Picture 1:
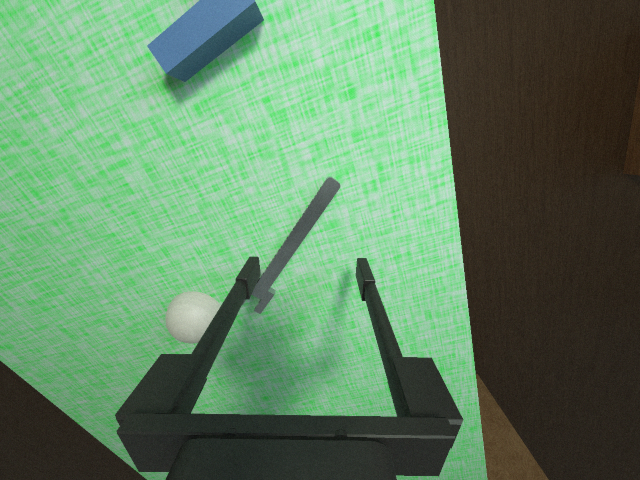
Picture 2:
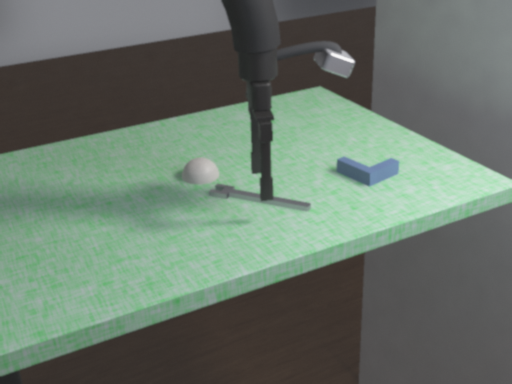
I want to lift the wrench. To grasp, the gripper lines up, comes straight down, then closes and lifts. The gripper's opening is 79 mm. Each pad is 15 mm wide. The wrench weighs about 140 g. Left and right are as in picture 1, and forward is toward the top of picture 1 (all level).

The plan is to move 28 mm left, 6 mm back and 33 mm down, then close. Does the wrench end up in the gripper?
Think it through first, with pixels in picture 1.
Open fingertips: (240, 254) and (321, 255)
Their height above the table: 3 mm
Way in: clear.
The fingers overlap it by 5 mm from their tips.
Width at the pads: 25 mm
Once gripped, the pads press on it head-on.
Weight: about 140 g
Center of mass: (283, 255), 1 mm horizontally from the middle of where it's gripped
The pads can hold that.
Answer: Yes
